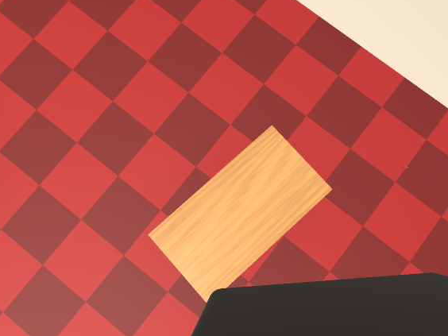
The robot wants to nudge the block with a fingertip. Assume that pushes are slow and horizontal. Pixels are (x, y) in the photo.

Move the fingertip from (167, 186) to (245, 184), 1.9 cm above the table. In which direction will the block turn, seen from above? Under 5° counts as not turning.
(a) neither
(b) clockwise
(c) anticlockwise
b
